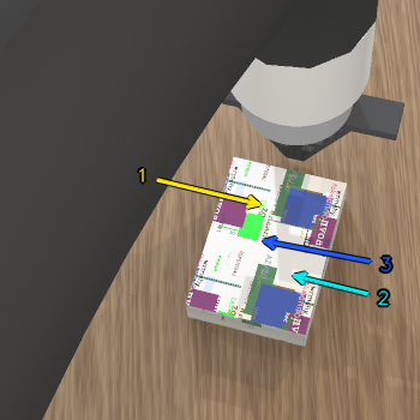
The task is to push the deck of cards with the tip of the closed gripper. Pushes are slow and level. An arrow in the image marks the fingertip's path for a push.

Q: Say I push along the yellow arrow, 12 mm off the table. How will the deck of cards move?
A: It slides, and turns clockwise by about 20° (seen from above).
